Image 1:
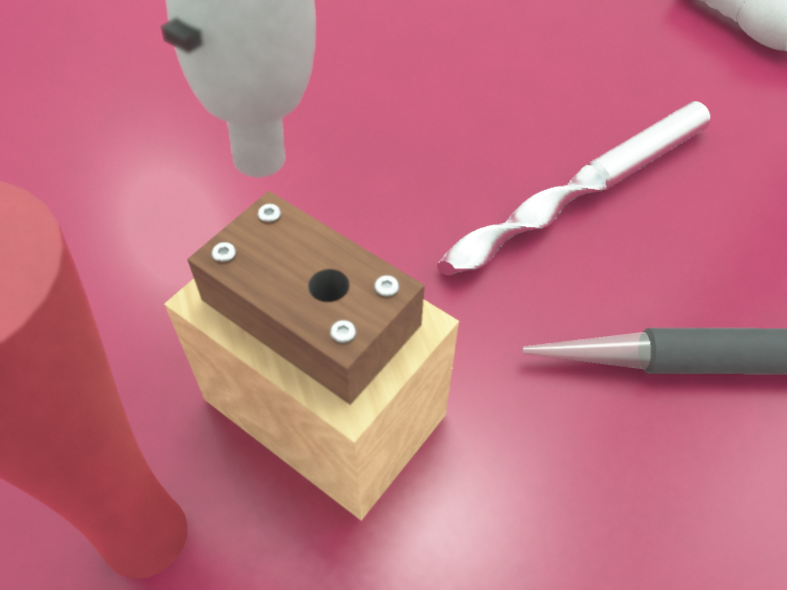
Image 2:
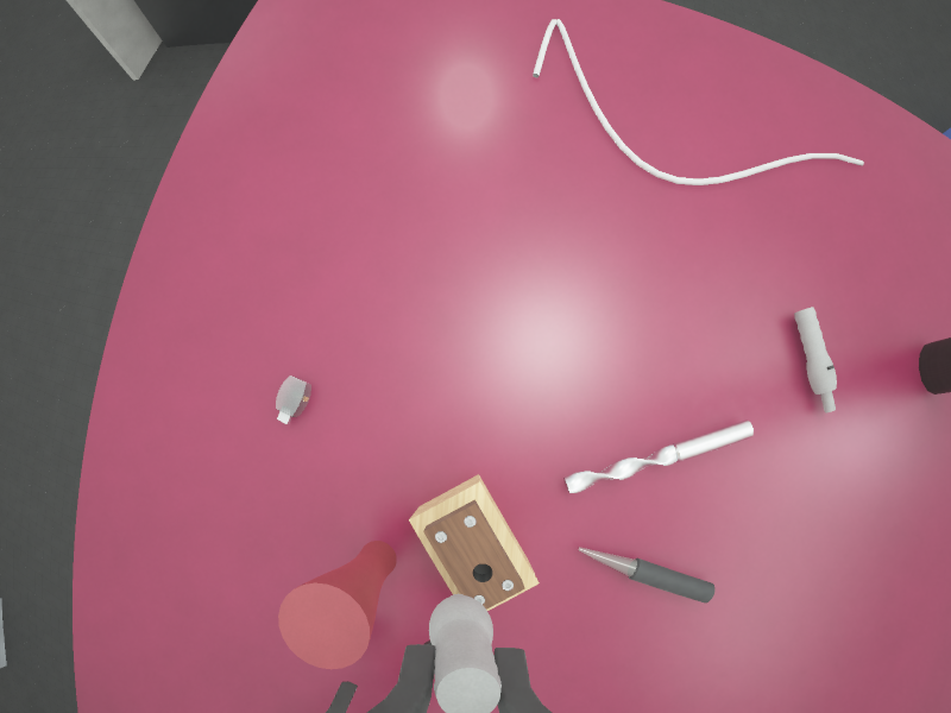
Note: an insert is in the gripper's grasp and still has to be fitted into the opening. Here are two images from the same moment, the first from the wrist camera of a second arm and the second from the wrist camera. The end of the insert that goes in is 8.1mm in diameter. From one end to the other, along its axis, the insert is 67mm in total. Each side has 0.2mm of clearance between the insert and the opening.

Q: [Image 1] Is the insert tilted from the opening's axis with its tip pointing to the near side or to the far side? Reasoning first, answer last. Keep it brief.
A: If it were straight, the insert would be seen about 47° from end-on
It's seen about 48° from end-on
Its rear end leans 48 - 47 = 1° to the far side, so its tip points to the near side
=> Near side
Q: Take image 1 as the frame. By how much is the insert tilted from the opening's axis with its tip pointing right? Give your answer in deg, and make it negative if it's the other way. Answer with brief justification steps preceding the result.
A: Tip at [259, 160]
20 mm back along its center line: [246, 49]
If it were straight, that would be at [238, 52]
The difference has a component of 8.2 px right
At about 7.44 px/mm, that's 8.2 / 7.44 = 1.1 mm
Its rear end leans asin(1.1 / 20) = 3° that way, so its tip points left
=> -3
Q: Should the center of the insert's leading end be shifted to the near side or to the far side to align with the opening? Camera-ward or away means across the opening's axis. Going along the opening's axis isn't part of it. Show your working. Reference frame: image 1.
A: Image 1: tip at [259, 160], opening at [328, 285]
Image 2: tip at [458, 604], opening at [482, 573]
Let g be the gap along the axis, d the offset away from image 1's camera, and s the offset to the right in image 1
s ≈ -8.9 mm
In image 1 it looks 20.7 mm out along the axis: 0.6 g + 0.8 d + 0.04 s = 20.7
In image 2 it looks 10.6 mm out along the axis: 0.27 g - 0.92 d + 0.28 s = 10.6
Solving: g = 38.9 mm, d = -2.8 mm
=> Far side
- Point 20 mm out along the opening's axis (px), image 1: [321, 219]
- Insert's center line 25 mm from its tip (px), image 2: [460, 629]
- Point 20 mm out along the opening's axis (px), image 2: [483, 586]
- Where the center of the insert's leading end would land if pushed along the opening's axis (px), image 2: [460, 574]
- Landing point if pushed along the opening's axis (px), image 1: [286, 302]
